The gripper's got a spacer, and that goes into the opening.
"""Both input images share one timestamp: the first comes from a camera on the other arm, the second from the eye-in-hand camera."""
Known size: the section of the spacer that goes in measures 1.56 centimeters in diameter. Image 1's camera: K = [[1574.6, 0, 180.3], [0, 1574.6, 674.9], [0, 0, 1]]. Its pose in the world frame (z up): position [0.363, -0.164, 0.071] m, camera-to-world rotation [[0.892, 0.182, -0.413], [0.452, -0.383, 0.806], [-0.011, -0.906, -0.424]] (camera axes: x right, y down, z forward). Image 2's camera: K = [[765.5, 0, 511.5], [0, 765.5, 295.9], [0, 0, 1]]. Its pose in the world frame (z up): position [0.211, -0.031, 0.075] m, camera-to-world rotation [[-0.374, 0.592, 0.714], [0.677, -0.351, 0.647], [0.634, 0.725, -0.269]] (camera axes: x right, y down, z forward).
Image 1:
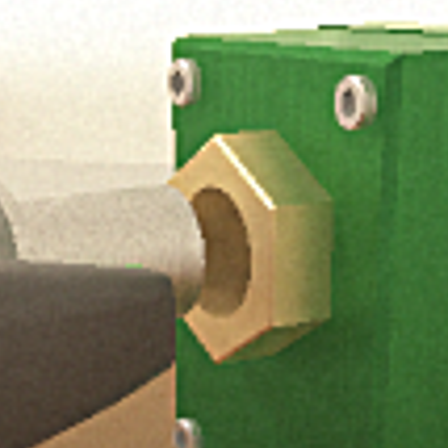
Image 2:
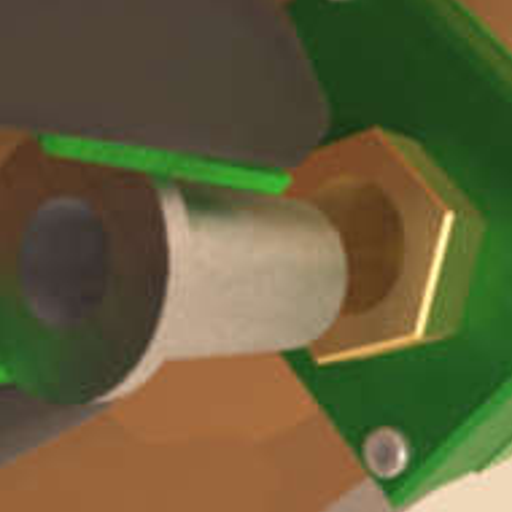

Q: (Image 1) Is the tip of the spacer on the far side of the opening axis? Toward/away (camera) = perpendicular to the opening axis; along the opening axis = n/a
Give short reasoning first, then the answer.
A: Image 1: leading end at (168, 252), opening at (214, 253)
Image 2: leading end at (283, 274), opening at (344, 246)
Let g be the gap along the axis, d the offset away from image 1's camera, and s the offset downward in image 1
s ≈ -0.8 mm
In image 1 it looks 5.4 mm out along the axis: 0.84 g + 0.54 d = 5.4
In image 2 it looks 3.4 mm across the axis (down is positive): -0.88 d - 0.48 s = 3.4
Solving: g = 8.6 mm, d = -3.4 mm
Answer: no

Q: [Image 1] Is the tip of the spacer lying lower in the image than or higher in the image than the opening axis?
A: higher
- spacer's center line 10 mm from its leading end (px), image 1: (95, 261)
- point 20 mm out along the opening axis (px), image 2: (211, 233)
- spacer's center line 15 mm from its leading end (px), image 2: (167, 268)
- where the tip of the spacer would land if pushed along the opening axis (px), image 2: (334, 276)
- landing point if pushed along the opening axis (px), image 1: (229, 244)
